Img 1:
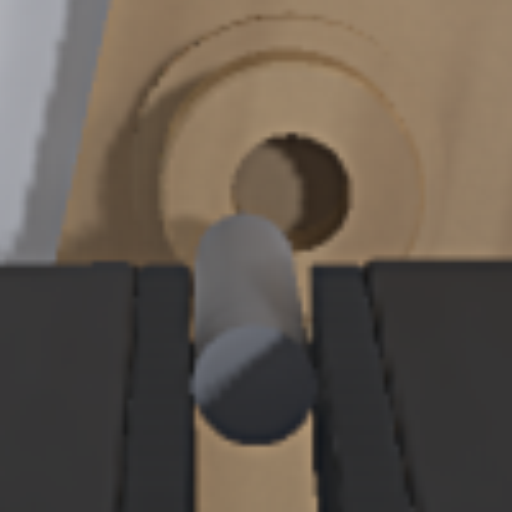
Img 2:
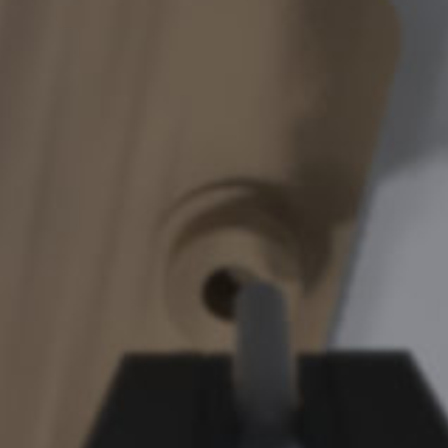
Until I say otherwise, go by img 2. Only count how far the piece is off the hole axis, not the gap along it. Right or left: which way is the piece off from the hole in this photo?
It's off to the right.
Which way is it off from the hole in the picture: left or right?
Right
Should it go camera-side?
No.
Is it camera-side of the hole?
Yes.
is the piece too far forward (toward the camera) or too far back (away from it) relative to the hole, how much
too far forward, 2.5 mm
